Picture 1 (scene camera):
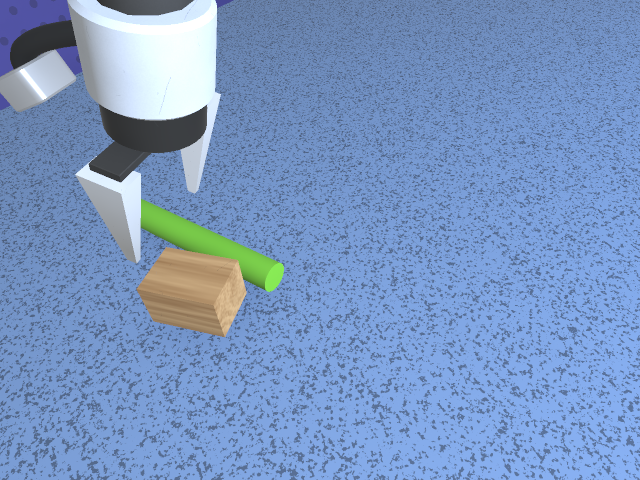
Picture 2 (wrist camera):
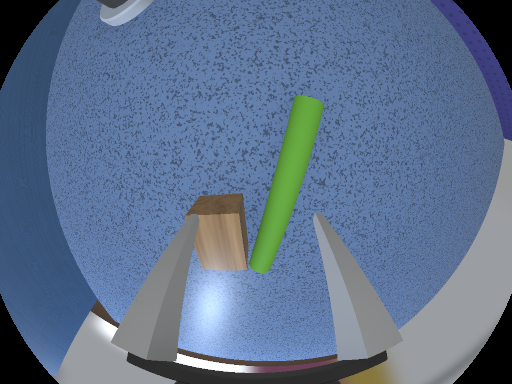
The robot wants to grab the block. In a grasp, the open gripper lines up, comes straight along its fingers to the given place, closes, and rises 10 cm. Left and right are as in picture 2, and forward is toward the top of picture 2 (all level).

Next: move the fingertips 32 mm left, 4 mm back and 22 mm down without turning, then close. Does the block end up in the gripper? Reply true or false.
true
